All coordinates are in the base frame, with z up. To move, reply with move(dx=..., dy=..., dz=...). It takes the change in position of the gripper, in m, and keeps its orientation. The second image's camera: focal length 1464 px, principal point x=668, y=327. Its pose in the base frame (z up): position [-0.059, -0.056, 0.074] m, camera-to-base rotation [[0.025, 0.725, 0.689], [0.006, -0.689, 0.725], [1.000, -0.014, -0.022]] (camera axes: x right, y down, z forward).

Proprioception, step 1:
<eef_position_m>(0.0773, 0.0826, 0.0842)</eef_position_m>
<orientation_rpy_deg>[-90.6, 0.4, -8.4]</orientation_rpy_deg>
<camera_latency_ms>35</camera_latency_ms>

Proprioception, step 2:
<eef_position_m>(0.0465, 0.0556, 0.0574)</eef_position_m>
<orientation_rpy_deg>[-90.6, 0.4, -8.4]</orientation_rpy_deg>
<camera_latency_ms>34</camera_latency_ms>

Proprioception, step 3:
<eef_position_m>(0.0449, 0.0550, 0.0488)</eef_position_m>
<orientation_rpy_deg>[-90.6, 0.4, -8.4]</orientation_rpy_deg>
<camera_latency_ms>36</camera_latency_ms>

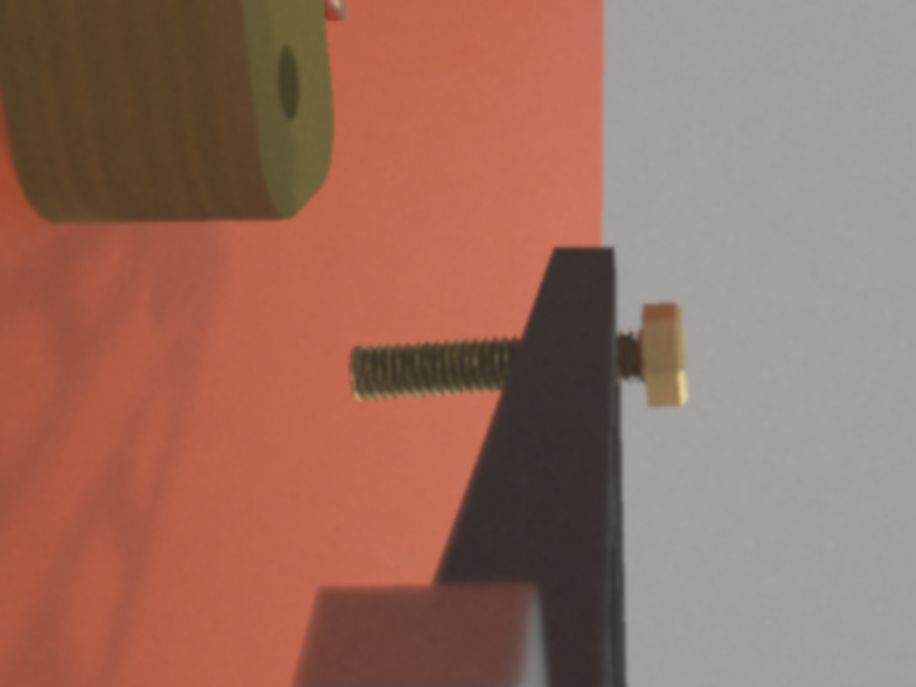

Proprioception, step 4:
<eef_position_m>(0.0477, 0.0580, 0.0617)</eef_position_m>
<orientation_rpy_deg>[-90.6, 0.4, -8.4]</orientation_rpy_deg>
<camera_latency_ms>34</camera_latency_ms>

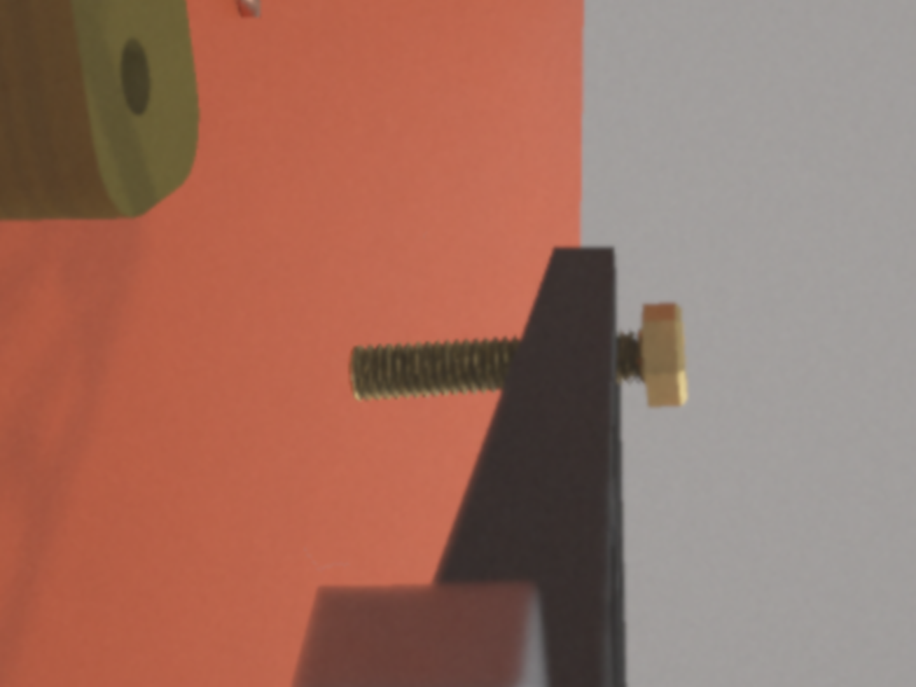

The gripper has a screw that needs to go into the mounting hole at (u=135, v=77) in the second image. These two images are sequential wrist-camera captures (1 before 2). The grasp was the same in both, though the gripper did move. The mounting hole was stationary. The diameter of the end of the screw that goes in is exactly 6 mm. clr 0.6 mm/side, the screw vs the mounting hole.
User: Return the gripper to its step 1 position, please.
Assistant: move(dx=0.0296, dy=0.0246, dz=0.0225)
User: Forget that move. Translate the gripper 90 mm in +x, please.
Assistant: move(dx=0.0900, dy=0.0000, dz=0.0000)
